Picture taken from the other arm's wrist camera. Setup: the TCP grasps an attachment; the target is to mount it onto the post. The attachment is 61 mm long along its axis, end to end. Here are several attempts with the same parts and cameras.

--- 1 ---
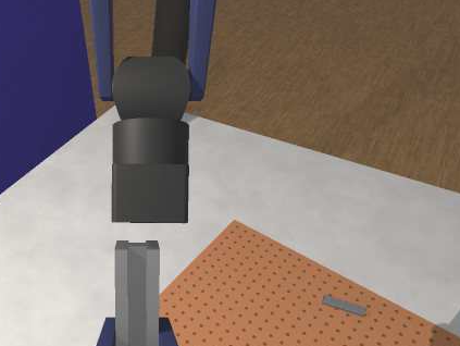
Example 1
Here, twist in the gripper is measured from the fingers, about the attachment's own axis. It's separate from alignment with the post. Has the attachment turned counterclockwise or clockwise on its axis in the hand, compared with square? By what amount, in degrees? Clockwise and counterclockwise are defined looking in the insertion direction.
Clockwise, 2°

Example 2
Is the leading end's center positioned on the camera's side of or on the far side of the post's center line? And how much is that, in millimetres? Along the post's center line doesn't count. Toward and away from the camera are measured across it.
Camera's side, 0.9 mm

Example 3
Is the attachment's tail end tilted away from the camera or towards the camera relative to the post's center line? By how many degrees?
Away, 7°

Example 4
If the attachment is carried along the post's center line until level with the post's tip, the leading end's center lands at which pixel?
(149, 245)

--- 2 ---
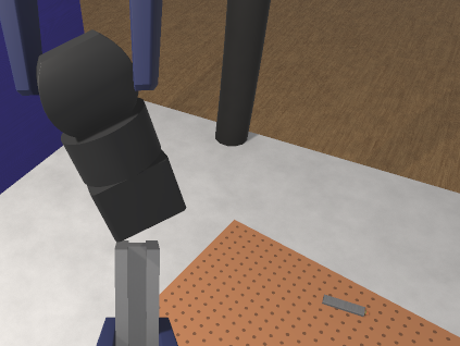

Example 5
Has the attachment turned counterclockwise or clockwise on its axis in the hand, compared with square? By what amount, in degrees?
Counterclockwise, 28°

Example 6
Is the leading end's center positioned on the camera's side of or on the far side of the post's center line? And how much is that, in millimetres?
Camera's side, 6.2 mm

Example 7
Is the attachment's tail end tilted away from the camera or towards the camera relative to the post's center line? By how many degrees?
Towards, 27°

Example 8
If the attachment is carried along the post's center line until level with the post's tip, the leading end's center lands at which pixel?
(142, 248)

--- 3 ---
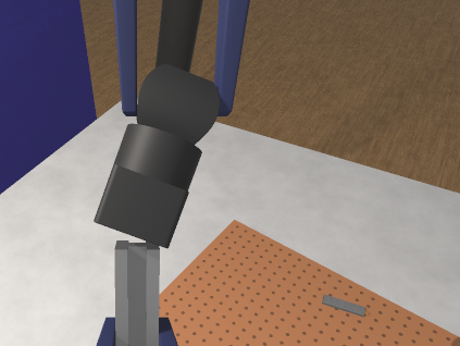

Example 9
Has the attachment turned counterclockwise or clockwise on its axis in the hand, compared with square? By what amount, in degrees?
Counterclockwise, 1°

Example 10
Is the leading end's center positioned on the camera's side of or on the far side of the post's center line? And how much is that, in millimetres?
Camera's side, 7.9 mm

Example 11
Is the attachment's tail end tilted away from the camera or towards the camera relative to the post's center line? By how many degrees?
Away, 7°

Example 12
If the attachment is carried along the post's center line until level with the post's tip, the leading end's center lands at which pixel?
(130, 249)
